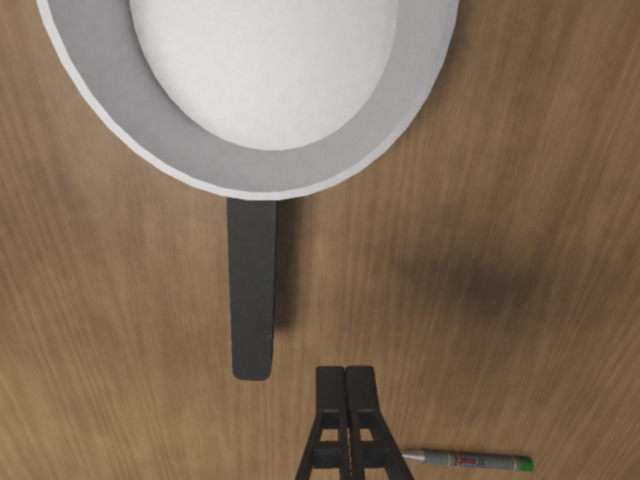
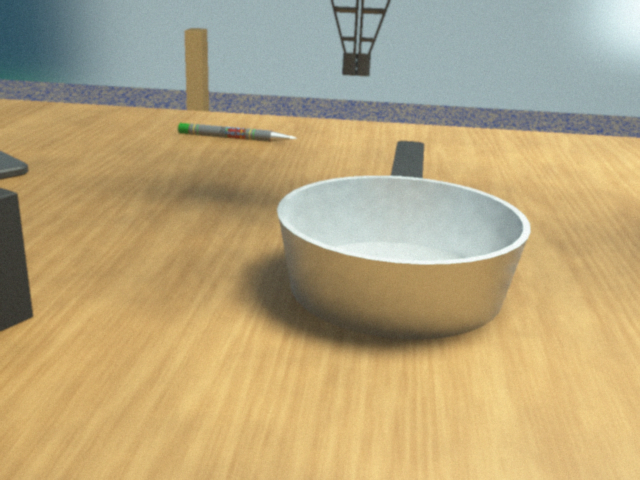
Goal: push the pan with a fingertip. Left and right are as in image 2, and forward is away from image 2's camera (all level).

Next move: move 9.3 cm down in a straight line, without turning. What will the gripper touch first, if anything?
Nothing
